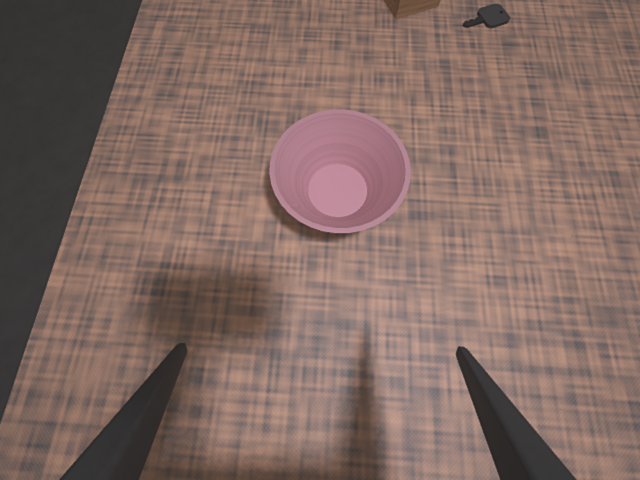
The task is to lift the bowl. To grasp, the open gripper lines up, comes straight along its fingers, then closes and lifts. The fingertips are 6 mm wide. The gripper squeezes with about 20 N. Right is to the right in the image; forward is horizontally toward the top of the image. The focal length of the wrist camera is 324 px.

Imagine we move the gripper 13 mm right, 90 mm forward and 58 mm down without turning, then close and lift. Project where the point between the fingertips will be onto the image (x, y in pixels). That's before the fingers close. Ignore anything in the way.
(341, 198)

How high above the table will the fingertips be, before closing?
44 mm

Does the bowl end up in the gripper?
No.

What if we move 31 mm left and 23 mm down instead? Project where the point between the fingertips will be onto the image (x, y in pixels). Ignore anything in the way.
(249, 348)

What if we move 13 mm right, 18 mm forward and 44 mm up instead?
(372, 276)

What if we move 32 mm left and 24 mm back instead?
(228, 420)

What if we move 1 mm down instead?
(321, 348)

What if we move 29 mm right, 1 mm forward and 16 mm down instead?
(391, 345)

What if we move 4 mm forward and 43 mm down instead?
(321, 341)

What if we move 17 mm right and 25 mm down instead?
(359, 348)

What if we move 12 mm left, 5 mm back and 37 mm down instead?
(295, 360)
